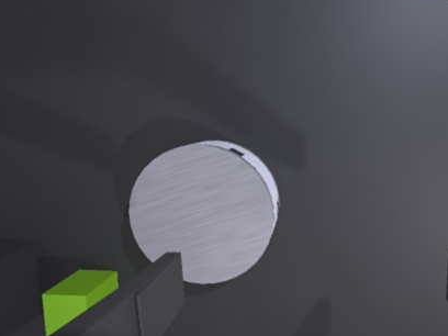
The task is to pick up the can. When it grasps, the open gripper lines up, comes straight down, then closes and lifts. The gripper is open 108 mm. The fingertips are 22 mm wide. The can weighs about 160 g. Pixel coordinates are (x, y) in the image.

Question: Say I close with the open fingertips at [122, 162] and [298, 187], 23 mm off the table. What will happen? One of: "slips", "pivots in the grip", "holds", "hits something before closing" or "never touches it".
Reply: holds
